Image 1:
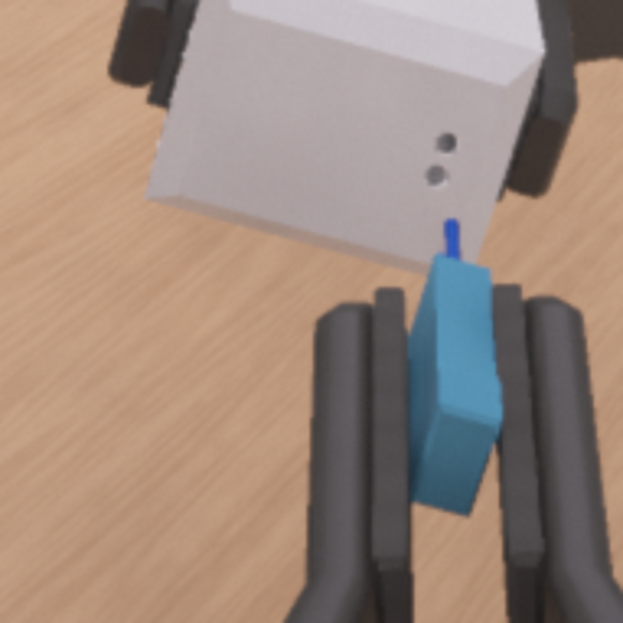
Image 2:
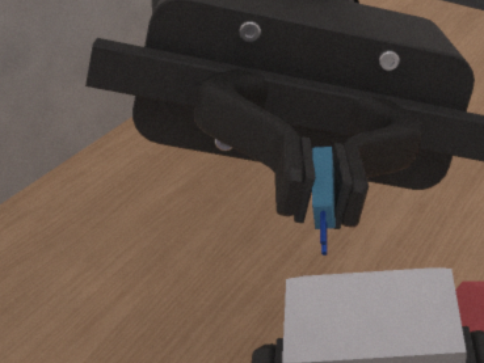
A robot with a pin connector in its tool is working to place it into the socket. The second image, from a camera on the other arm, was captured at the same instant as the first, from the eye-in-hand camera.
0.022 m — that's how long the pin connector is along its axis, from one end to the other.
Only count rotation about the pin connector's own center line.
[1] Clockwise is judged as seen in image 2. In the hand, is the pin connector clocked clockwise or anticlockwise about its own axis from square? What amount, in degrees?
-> 19 deg anticlockwise
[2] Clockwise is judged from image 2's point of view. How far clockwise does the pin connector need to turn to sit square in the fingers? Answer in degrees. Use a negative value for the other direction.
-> 19
